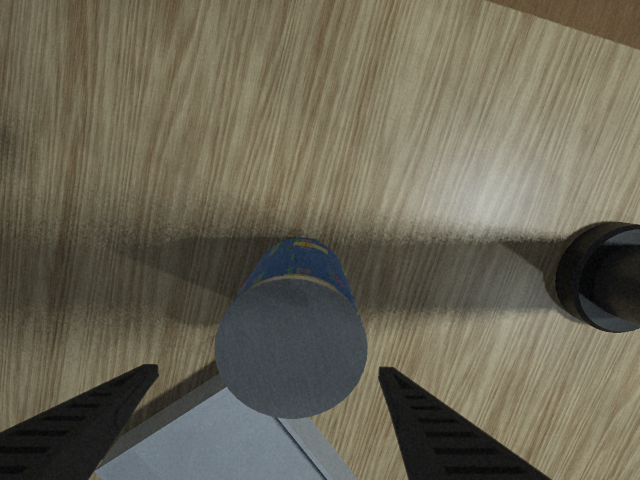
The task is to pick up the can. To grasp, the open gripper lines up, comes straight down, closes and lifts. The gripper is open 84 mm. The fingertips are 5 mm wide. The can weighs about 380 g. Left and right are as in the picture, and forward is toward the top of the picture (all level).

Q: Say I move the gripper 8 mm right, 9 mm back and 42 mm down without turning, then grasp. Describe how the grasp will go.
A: It's held firmly, and lifts cleanly.
